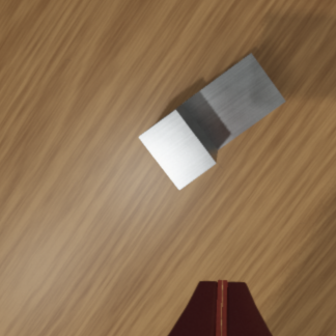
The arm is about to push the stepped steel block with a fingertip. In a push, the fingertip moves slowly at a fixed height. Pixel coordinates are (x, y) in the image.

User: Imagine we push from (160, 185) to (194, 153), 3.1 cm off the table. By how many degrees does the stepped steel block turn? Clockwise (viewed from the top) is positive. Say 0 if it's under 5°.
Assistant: -17
